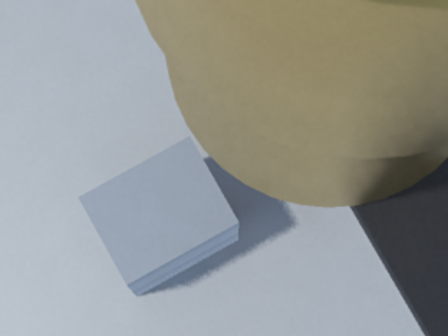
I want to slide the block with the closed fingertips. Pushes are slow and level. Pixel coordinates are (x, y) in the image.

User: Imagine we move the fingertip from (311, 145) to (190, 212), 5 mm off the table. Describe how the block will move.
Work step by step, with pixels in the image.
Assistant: In the image, it goes mostly left.
The center of mass is at (162, 219). Projected to the push's height, it's at (164, 226).
The push's line passes through the center of mass.
Pushing left, through the center of mass, slides it with almost no turn.
Answer: It slides along with almost no turn.
